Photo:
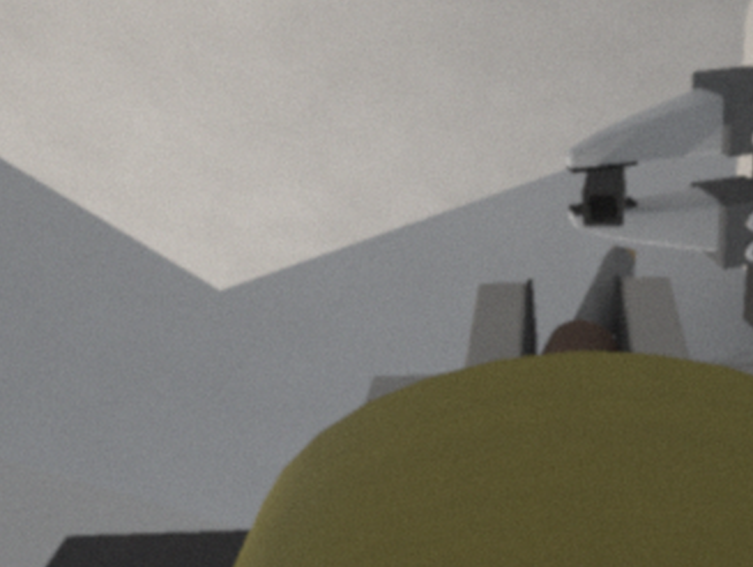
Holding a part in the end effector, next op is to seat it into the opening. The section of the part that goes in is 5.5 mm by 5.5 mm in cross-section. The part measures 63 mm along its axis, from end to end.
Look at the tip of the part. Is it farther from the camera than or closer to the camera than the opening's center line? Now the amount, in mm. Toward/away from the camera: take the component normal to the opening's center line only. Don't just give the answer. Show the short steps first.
Tip at [622, 258], opening at [602, 207]
Gap along the axis ≈ 11.9 mm
Pushed straight in, it lands at [624, 237]
Its miss has a component of 26.9 px farther from the camera
Scale that way ≈ 4.2 px/mm
Offset = 26.9 / 4.2 = 6.4 mm
So: Farther, 6.4 mm
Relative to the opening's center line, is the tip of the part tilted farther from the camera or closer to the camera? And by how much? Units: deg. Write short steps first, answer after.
If it were straight, the part would be seen about 24° from end-on
It's seen about 25° from end-on
Its back end leans 25 - 24 = 1° farther from the camera, so its tip points closer to the camera
So: Closer, 1°
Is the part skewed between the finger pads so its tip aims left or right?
Right
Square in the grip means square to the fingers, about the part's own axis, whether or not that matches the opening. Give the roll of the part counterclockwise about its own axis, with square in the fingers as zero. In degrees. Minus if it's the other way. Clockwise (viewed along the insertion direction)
-8
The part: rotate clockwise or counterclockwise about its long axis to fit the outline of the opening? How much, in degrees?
Counterclockwise, 9°
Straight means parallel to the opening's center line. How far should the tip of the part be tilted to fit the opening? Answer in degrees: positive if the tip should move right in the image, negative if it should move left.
-8°
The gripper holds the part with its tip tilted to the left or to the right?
The tip is tilted to the right.
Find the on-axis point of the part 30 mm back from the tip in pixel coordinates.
[593, 327]
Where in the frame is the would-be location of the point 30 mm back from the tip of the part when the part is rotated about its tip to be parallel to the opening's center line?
[618, 329]
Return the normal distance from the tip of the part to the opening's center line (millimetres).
8.5 mm
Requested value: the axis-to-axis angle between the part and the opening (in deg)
8°
